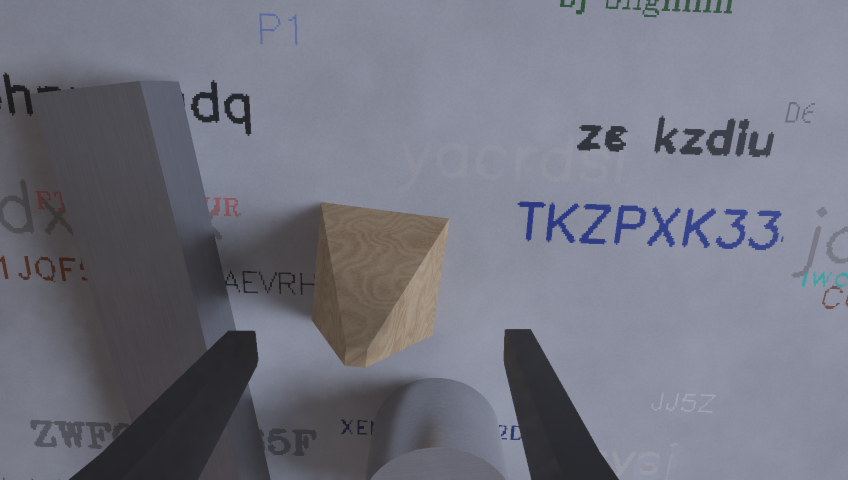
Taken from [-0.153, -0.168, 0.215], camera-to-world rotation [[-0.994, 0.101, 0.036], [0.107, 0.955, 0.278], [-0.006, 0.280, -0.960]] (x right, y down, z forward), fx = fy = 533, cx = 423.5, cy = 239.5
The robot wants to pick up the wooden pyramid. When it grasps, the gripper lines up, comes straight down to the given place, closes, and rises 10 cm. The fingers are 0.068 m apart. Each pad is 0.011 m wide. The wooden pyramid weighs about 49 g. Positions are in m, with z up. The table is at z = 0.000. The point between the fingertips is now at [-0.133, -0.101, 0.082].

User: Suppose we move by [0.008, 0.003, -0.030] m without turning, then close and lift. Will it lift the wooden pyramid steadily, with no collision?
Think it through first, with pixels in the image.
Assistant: Open fingertips: [263, 312] and [468, 311]
Their height above the table: 0.052 m
Way in: clear.
The fingers overlap it by 0.023 m from their tips.
Width at the pads: 0.021 m
Once gripped, the pads press on it about 20° from head-on.
Weight: about 49 g
Center of mass: [373, 289], 0.004 m horizontally from the middle of where it's gripped
The pads can hold that.
Answer: Yes
